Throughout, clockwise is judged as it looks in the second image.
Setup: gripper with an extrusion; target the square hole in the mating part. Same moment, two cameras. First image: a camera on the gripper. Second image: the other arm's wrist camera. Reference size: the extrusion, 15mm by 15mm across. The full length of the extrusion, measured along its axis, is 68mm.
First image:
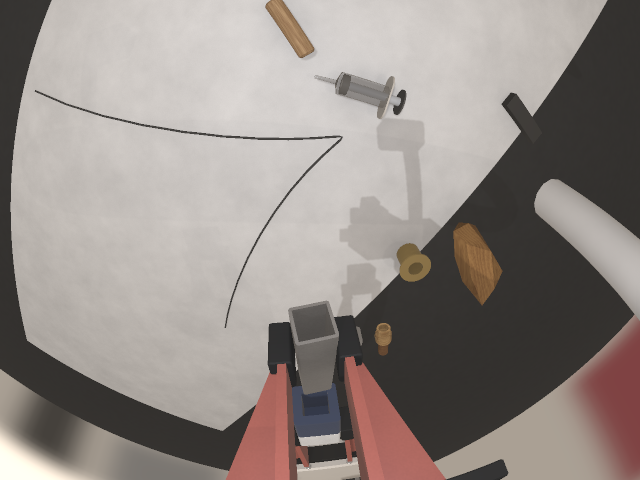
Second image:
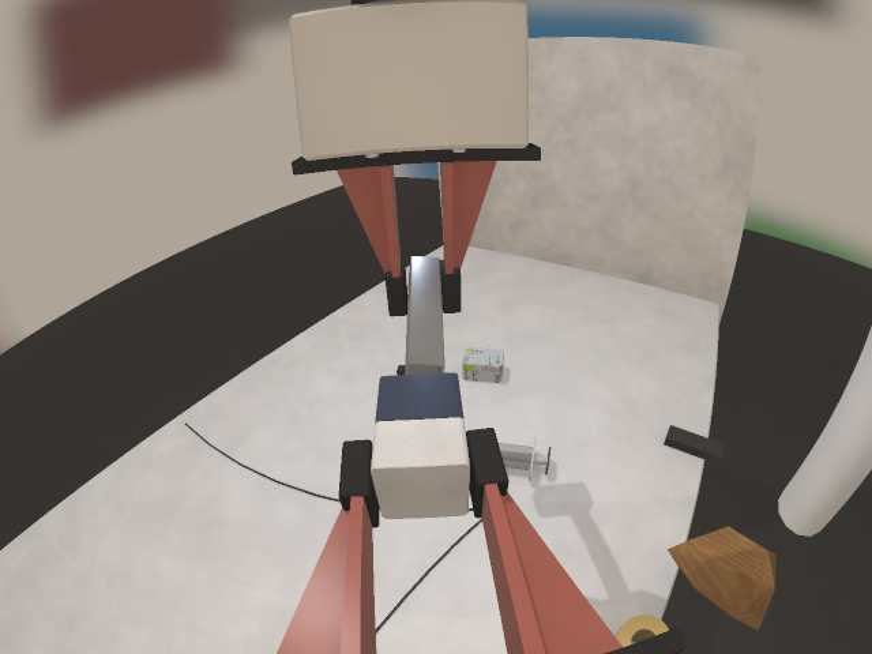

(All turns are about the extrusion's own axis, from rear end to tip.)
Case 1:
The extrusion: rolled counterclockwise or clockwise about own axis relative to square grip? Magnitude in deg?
8 degrees clockwise
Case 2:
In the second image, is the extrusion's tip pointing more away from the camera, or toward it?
toward
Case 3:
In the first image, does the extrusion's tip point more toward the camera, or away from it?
away
